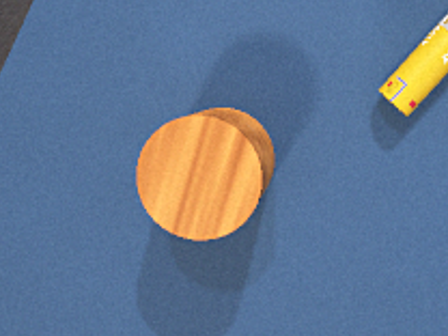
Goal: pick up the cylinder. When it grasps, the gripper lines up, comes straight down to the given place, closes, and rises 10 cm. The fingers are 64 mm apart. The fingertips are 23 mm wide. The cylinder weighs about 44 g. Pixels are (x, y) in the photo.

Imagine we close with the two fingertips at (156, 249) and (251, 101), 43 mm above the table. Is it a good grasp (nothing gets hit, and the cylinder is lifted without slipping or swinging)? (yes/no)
yes
